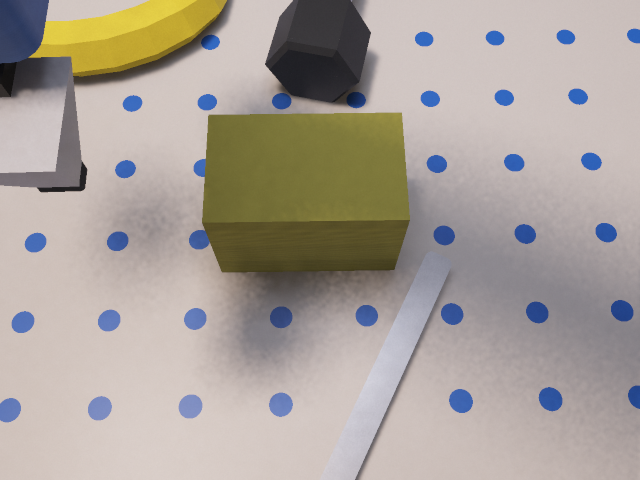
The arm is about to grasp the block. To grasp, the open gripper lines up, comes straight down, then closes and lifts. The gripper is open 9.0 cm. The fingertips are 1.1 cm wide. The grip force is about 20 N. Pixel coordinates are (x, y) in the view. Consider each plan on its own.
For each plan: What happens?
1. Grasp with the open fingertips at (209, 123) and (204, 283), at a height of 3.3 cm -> It's held firmly, and lifts cleanly.
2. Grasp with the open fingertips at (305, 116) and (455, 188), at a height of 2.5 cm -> It slips out as the fingers close.
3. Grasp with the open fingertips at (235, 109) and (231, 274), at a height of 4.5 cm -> It's held firmly, and lifts cleanly.
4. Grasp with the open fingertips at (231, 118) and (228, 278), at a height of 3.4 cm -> It's held firmly, and lifts cleanly.
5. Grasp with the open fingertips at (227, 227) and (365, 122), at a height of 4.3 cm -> A finger hits the block on the way in.
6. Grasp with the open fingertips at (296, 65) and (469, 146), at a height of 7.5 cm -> The fingers miss it, and close on air.
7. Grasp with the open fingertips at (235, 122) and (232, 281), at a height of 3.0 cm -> It's held firmly, and lifts cleanly.
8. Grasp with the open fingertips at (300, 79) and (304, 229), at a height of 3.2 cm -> A finger hits the block on the way in.
